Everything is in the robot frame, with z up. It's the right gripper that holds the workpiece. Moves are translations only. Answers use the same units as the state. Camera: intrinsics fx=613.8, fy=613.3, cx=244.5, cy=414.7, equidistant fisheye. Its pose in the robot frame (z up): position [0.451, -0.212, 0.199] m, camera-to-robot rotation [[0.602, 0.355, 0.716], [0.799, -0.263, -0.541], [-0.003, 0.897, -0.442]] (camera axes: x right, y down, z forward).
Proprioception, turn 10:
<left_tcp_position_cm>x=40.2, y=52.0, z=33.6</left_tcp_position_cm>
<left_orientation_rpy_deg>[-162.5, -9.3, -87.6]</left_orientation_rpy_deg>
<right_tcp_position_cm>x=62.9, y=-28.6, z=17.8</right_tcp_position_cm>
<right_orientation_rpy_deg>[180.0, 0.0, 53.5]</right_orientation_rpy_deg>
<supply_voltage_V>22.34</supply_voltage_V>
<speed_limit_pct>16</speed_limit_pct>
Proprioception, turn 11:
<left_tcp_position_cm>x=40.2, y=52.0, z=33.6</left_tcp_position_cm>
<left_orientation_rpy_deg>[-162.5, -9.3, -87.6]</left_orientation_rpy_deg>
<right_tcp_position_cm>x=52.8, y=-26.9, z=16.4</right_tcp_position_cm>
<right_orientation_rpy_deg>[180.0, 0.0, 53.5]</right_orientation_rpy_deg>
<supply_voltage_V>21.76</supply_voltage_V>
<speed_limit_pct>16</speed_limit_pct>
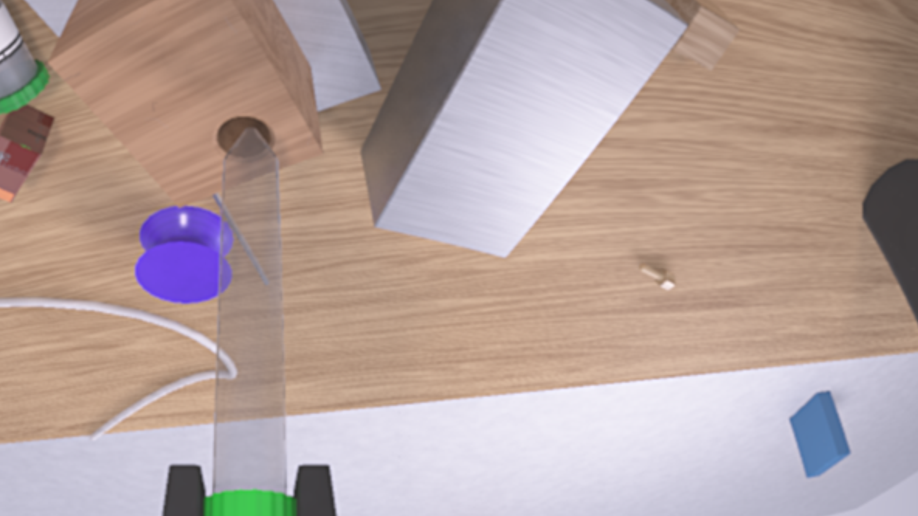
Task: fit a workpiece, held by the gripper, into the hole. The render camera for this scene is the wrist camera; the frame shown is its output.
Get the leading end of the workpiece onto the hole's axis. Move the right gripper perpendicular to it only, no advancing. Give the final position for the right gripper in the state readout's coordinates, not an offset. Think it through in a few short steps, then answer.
Now at x=52.8, y=-26.9, z=16.4
Move by x=0.5, y=-0.6, z=0.0
x: 52.8 + 0.5 = 53.3
y: -26.9 - 0.6 = -27.5
z: 16.4 + 0.0 = 16.4
So: x=53.3, y=-27.5, z=16.4
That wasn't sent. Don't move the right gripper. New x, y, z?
x=52.8, y=-26.9, z=16.4
